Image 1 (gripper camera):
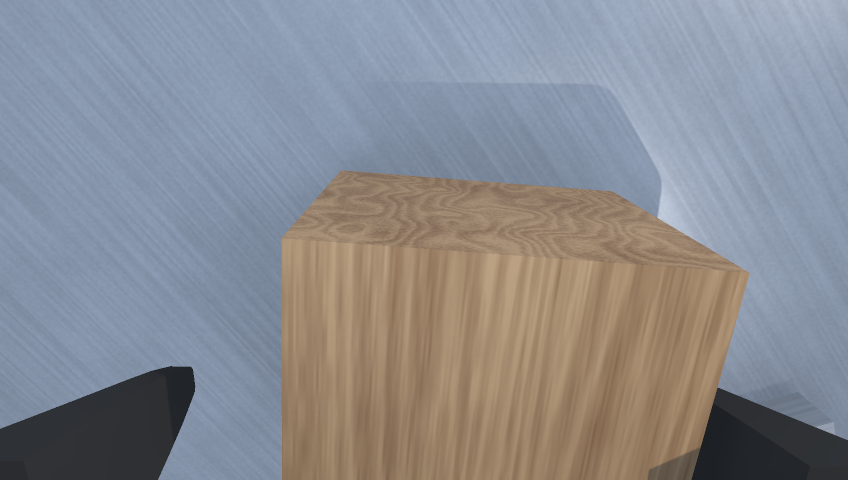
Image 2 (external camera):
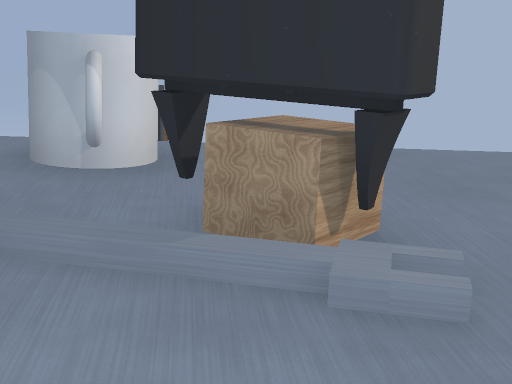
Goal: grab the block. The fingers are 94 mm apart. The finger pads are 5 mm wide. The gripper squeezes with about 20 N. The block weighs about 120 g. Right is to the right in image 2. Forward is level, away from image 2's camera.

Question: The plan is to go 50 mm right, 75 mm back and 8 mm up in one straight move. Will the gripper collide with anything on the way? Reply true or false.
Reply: true
